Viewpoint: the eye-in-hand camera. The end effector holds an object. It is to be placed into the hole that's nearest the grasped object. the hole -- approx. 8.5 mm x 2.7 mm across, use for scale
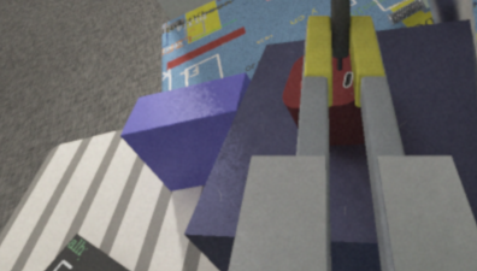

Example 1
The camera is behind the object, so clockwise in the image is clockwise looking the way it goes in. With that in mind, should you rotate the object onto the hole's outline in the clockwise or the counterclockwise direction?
Rotate it in the clockwise direction.

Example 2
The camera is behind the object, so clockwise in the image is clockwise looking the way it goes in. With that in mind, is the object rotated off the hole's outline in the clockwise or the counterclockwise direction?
It's rotated off in the counterclockwise direction.

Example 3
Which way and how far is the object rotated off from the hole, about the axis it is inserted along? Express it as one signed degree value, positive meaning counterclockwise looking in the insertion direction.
+14°

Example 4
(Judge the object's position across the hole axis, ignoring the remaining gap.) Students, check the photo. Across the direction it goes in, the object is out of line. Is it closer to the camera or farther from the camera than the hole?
Closer

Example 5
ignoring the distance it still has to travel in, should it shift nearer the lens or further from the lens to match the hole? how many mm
further from the lens, 2.5 mm

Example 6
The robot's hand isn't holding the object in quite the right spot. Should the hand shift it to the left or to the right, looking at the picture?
It should shift it to the right.

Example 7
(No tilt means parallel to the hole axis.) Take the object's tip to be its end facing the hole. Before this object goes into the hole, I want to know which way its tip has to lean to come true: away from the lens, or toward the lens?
Away from the lens

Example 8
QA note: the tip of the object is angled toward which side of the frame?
Left

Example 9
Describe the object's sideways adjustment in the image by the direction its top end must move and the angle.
Left, 20°

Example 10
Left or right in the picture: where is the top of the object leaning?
Right
